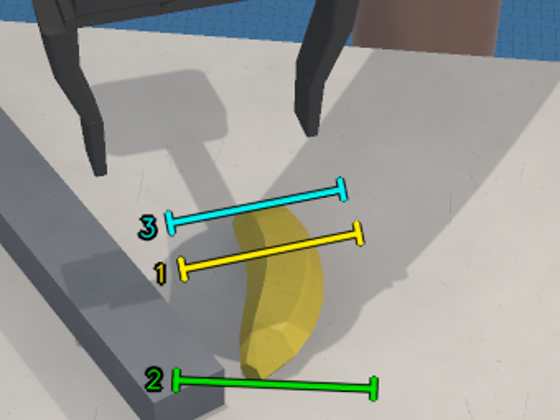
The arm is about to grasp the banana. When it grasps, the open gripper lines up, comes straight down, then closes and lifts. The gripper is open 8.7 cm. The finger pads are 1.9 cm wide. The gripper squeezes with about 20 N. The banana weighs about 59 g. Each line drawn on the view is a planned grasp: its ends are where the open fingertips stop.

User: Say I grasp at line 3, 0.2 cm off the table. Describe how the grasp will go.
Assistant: A finger catches its edge, and pushes it aside.
